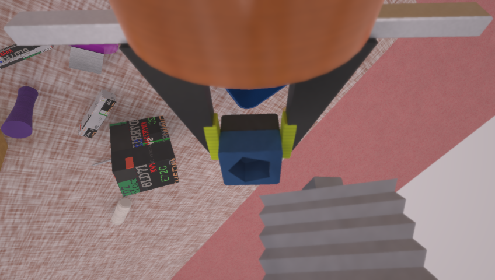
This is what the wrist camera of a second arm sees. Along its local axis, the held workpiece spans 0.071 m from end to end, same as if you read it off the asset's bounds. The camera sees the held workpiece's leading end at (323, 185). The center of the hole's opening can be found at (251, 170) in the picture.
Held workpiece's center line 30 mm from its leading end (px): (337, 260)
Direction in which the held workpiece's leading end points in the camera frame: [0.03, -0.76, 0.65]
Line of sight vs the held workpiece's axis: 61.1°
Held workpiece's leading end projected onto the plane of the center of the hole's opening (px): (319, 167)
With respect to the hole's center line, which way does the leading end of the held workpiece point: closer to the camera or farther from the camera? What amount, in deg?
Closer, 0.7°
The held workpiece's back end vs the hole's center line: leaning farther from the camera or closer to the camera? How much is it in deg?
Farther, 0.7°
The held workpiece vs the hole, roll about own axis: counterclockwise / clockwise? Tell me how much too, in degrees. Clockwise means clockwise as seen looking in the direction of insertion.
Counterclockwise, 15.7°
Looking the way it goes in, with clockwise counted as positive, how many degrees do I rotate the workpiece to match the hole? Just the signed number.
+15.7
